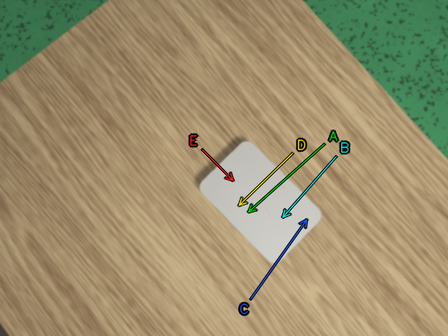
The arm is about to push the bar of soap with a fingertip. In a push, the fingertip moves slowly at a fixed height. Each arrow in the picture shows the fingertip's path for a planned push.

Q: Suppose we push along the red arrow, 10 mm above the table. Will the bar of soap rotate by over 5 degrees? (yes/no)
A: no
